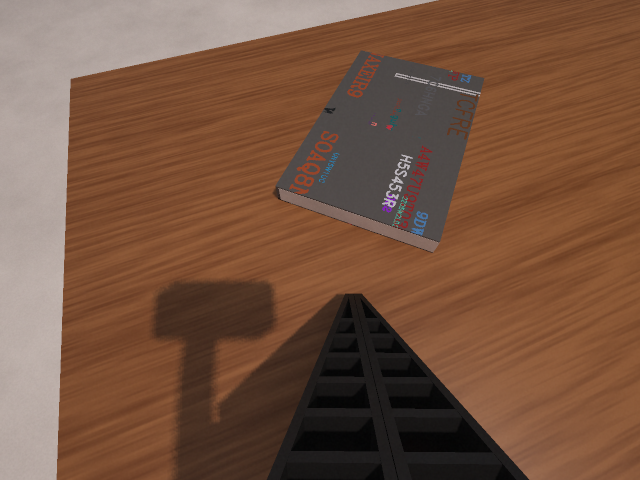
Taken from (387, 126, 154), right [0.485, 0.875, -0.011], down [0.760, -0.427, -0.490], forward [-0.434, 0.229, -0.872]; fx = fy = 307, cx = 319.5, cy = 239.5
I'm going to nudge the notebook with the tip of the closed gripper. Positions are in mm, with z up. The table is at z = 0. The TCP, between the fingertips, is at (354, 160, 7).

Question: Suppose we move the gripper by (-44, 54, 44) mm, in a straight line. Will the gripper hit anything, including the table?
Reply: No
